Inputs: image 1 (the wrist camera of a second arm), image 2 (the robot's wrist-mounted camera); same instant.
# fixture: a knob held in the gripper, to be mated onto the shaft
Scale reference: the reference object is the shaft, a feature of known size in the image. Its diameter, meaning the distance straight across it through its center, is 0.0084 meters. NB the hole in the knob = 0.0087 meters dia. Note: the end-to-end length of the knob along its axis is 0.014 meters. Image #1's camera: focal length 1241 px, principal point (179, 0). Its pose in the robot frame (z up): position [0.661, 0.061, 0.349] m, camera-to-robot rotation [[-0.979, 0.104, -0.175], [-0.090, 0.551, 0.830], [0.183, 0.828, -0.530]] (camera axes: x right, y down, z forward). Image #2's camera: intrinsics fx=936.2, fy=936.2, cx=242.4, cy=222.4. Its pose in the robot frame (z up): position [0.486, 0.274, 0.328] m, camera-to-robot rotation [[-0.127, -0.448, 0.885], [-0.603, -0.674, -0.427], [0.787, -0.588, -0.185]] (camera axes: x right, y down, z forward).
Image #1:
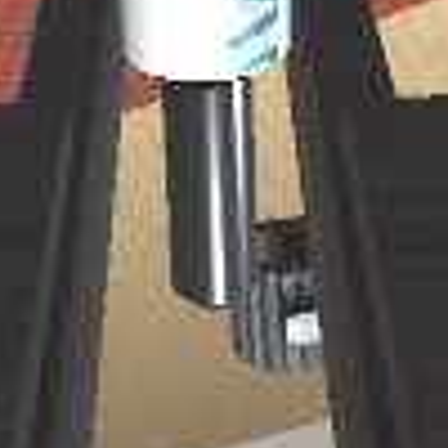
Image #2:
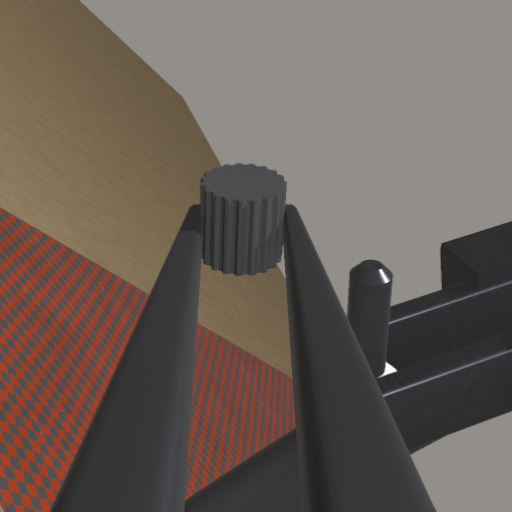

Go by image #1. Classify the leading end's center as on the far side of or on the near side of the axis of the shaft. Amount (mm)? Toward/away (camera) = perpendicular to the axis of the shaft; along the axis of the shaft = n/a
far side, 30.0 mm
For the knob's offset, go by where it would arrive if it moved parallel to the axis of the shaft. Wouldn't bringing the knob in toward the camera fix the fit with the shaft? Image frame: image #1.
Yes
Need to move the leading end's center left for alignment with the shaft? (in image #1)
yes
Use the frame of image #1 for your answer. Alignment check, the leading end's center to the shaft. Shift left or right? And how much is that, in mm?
left, 7.4 mm
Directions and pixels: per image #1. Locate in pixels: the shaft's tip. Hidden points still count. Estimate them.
(214, 297)
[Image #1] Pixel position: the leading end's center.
(282, 245)
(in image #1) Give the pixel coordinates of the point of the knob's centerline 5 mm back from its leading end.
(284, 280)
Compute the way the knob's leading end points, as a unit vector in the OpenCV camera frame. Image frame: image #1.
[-0.08, -0.95, -0.31]
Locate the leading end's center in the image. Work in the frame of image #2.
(240, 254)
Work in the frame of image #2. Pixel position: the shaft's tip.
(371, 265)
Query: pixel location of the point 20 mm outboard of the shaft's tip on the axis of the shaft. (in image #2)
(378, 169)
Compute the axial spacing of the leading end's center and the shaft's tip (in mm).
12.2 mm
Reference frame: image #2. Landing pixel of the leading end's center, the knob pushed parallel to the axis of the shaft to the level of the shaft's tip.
(240, 314)
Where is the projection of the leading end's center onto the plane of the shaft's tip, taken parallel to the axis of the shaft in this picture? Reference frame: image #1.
(280, 155)
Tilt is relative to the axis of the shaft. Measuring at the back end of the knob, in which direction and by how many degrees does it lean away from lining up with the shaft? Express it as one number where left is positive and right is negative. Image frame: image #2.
-2°
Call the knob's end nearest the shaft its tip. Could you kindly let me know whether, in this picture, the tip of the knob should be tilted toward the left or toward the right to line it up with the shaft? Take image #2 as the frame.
The tip should be tilted toward the right.
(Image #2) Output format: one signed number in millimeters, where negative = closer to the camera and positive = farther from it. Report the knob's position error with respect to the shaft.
-19.8
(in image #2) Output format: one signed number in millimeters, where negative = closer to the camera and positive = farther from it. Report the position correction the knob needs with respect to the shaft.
19.8
